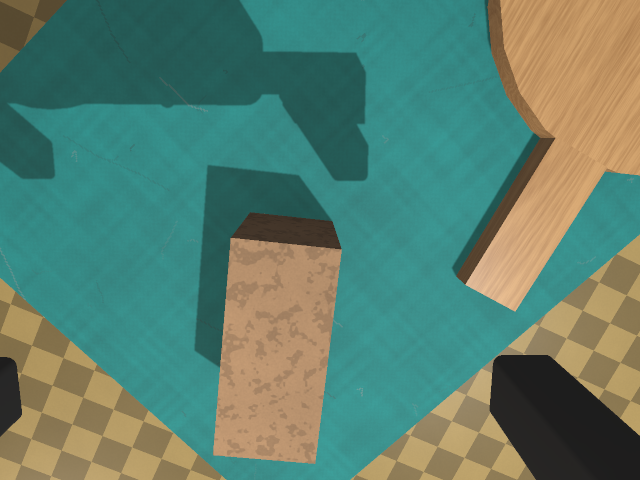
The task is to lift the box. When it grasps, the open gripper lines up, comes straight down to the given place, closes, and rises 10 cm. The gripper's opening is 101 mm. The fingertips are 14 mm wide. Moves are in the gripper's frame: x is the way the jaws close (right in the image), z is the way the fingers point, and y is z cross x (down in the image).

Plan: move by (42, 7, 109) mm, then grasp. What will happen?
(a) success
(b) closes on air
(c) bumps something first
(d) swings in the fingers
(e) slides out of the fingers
c
